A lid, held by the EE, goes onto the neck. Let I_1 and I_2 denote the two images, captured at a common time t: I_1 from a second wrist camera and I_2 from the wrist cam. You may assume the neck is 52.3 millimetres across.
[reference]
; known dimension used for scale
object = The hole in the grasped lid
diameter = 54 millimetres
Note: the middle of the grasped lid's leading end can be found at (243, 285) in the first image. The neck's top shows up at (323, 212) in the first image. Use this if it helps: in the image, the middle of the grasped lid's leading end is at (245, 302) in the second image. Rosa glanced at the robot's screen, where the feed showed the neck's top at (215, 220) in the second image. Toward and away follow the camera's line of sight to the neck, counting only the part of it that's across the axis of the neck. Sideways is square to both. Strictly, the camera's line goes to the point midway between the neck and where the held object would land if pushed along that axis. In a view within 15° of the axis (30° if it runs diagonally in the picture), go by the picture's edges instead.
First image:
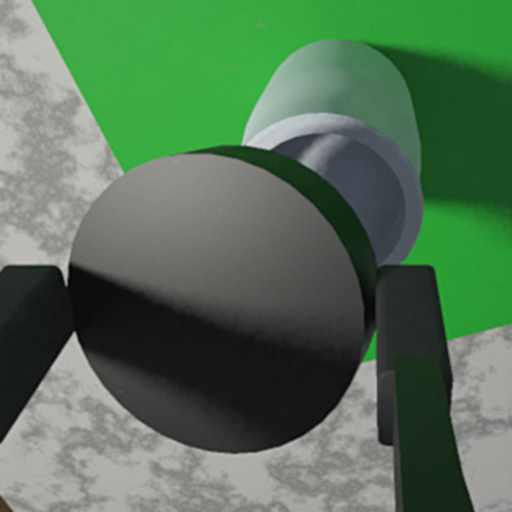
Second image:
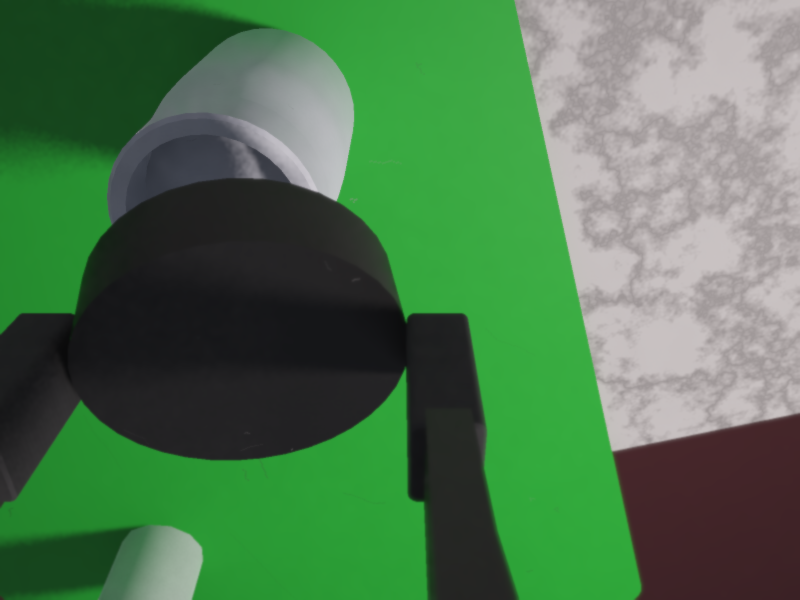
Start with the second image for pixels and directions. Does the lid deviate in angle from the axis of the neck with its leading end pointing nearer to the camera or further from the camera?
Nearer

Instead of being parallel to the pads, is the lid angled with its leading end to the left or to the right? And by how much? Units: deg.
Left, 11 degrees

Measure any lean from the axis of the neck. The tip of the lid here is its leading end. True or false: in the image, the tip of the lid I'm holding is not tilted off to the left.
False

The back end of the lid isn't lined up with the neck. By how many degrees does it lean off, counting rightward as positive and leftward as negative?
+16°

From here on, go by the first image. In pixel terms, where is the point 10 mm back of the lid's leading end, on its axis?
(224, 300)

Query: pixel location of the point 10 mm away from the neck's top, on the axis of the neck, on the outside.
(321, 229)

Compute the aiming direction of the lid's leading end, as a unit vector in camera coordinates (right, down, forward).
[0.19, -0.25, 0.95]

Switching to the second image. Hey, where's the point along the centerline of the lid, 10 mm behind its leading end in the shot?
(247, 340)

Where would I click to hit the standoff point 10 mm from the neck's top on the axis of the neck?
(205, 239)

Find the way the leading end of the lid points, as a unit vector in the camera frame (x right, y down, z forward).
[-0.19, -0.70, 0.69]

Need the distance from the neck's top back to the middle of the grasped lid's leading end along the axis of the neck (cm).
3.70 cm

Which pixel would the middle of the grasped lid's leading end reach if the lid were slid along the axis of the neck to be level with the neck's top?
(275, 221)

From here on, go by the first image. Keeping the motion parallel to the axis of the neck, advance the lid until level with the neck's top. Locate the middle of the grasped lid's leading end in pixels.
(268, 212)

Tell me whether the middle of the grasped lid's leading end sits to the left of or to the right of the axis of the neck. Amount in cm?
Left, 1.39 cm

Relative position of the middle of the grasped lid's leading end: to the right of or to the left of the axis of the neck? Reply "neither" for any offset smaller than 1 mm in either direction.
Left
